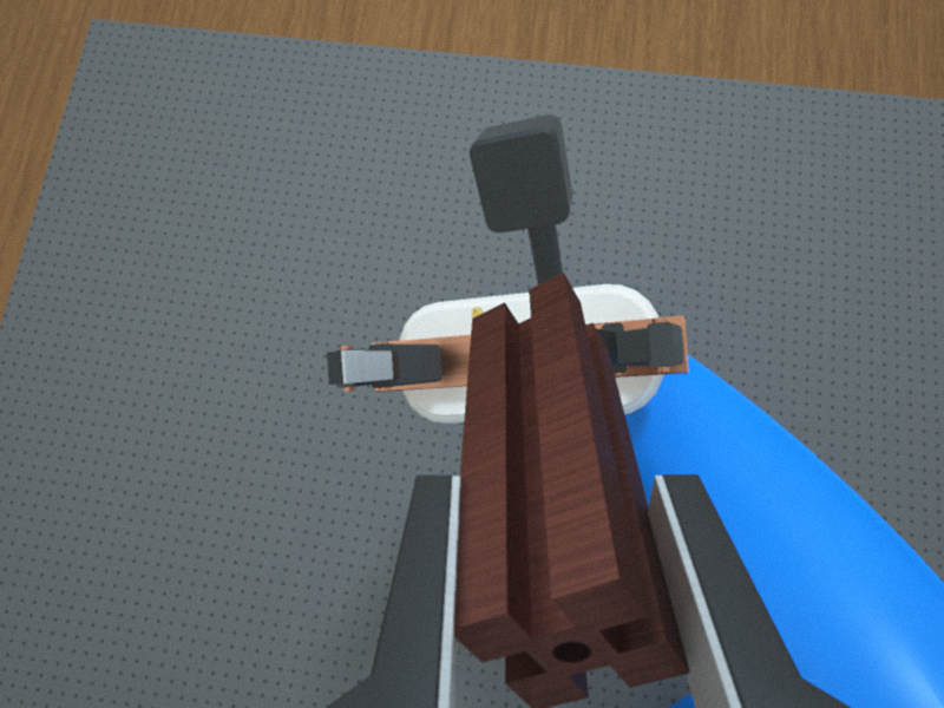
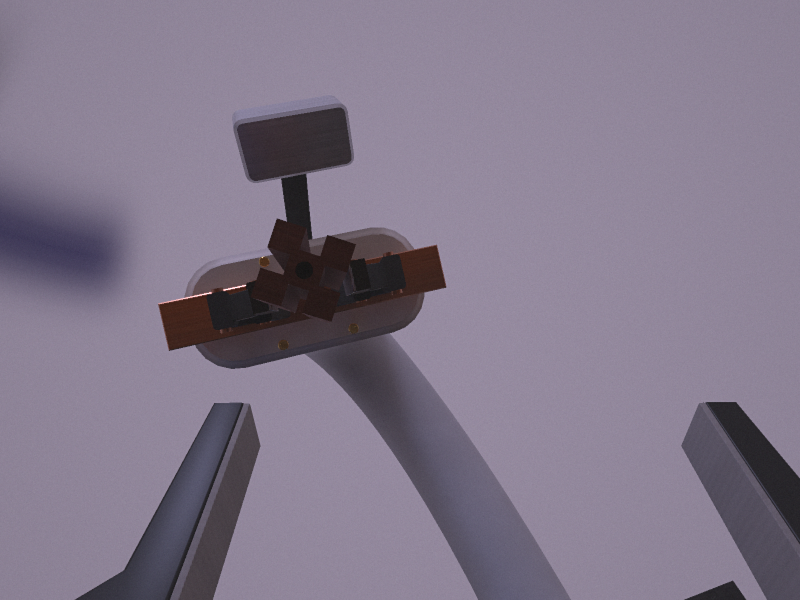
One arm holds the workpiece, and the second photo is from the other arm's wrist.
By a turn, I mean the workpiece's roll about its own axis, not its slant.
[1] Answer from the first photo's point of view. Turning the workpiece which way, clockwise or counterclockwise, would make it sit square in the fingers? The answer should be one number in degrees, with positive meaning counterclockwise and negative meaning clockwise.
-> -30
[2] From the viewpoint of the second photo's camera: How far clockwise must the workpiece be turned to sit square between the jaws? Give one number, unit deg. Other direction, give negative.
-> -30
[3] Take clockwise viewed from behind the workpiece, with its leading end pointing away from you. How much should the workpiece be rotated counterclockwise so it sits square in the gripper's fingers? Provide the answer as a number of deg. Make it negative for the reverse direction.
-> -30
